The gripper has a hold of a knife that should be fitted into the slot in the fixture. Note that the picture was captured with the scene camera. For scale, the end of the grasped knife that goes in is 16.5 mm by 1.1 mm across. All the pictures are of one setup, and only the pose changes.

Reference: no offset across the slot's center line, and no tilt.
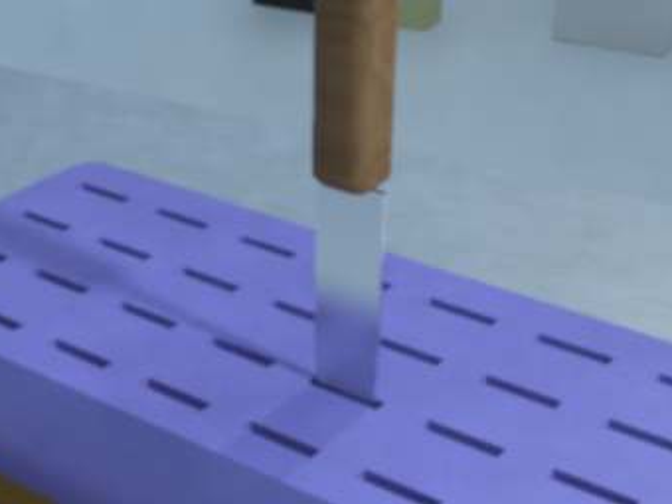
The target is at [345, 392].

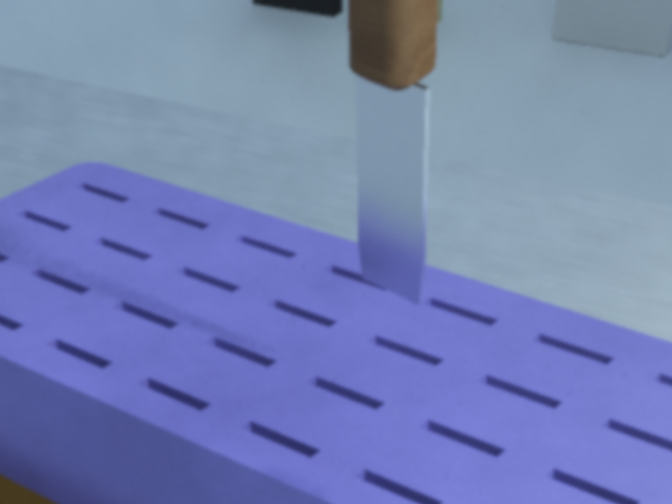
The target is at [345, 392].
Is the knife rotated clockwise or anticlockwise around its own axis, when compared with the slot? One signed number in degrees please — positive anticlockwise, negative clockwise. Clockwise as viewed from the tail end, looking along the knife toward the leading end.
-5
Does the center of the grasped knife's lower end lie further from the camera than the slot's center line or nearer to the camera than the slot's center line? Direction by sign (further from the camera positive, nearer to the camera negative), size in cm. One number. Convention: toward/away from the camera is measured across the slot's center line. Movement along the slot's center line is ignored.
-0.5
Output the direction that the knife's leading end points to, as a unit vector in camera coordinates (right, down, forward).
[0.10, 0.71, 0.69]

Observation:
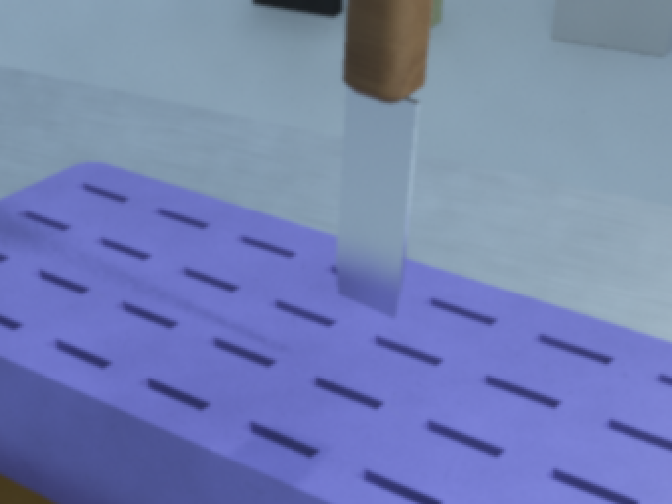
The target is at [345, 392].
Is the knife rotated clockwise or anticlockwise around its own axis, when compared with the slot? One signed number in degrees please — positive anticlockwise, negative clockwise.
-1
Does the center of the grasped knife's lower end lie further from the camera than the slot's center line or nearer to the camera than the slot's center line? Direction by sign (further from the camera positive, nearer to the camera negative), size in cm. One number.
+0.2
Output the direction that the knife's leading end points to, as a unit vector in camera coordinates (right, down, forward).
[0.02, 0.77, 0.64]

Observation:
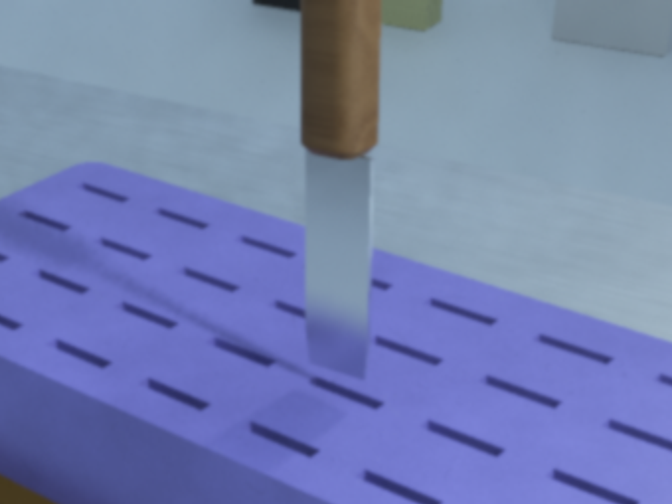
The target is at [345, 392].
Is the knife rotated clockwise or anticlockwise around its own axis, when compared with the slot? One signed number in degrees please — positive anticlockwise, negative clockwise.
-1
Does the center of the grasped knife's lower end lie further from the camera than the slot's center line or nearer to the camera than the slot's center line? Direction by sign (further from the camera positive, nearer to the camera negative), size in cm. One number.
+0.1
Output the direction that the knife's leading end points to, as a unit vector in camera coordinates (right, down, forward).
[0.05, 0.87, 0.48]

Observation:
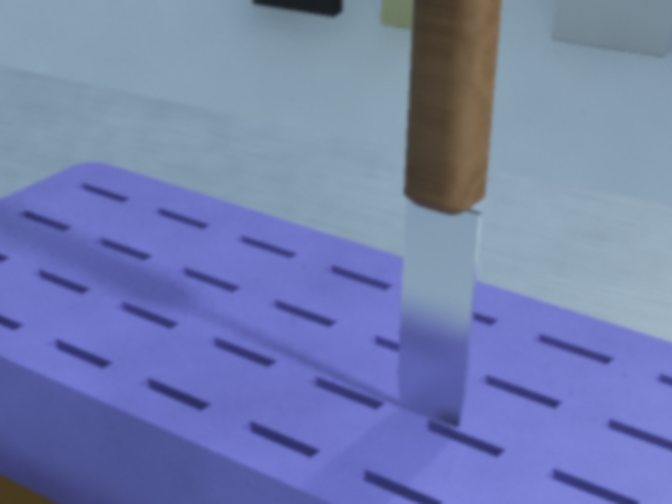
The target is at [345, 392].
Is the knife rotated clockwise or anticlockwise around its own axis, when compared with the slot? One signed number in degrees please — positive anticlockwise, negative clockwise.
-1
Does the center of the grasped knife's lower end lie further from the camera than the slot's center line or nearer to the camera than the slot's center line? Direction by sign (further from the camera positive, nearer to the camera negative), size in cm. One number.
-0.9
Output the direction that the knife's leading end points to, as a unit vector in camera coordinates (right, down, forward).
[0.04, 0.82, 0.57]

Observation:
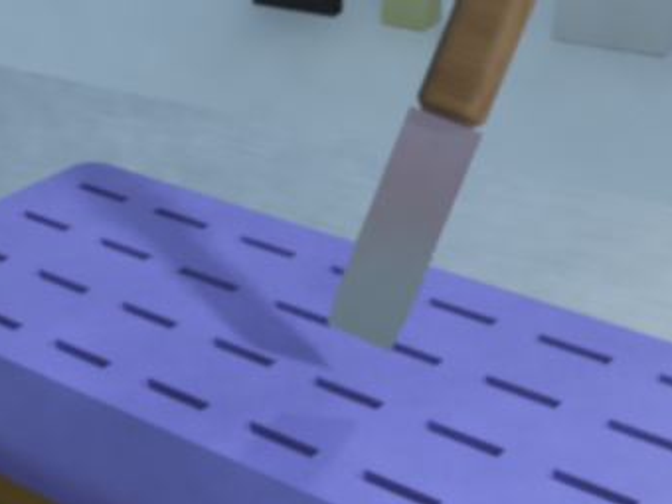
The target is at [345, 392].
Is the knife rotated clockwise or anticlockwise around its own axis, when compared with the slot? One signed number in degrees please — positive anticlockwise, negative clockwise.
+16
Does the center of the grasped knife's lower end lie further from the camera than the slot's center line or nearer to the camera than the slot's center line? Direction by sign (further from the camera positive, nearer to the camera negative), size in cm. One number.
+0.2
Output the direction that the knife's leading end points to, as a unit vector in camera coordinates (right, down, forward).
[-0.34, 0.89, 0.30]

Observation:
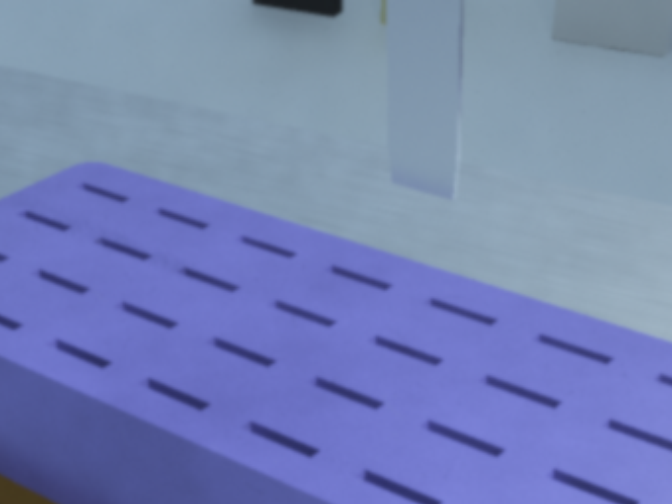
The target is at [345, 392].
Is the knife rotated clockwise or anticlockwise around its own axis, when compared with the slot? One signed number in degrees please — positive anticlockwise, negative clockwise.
0
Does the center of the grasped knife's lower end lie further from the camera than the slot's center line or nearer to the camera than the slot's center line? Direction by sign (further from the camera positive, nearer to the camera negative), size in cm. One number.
+0.7
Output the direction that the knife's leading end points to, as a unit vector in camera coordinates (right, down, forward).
[0.10, 0.78, 0.62]
